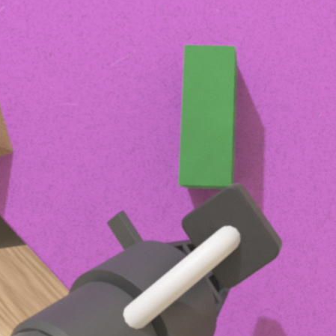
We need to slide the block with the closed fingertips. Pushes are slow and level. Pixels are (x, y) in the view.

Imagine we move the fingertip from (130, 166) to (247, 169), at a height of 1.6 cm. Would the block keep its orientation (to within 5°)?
No
